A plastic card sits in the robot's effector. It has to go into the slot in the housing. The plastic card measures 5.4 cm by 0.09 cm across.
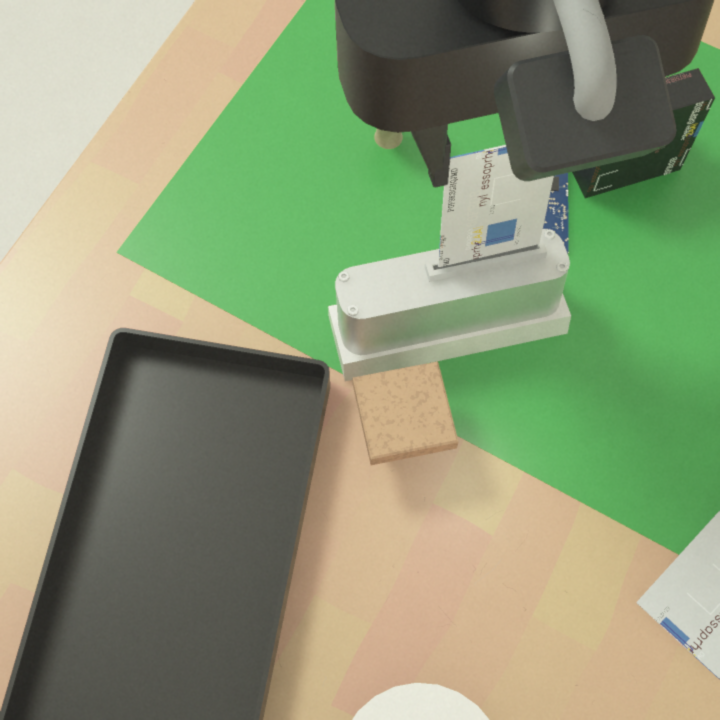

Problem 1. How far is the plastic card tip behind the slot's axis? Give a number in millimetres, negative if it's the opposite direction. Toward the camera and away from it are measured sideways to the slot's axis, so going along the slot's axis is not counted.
0
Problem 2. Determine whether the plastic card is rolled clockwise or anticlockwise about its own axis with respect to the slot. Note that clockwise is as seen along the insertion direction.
Anticlockwise
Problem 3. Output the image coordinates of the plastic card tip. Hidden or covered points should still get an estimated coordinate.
(488, 255)
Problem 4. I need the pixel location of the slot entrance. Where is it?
(486, 256)
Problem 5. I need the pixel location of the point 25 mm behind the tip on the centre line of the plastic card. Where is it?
(493, 226)
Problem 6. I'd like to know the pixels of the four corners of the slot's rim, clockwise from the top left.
(432, 265), (537, 243), (539, 247), (434, 269)
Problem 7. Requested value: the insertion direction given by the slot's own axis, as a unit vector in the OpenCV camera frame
[0.02, 0.49, 0.87]
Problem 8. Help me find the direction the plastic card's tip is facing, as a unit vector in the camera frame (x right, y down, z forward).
[0.02, 0.49, 0.87]
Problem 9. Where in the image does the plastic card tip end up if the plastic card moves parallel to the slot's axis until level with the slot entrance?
(488, 256)
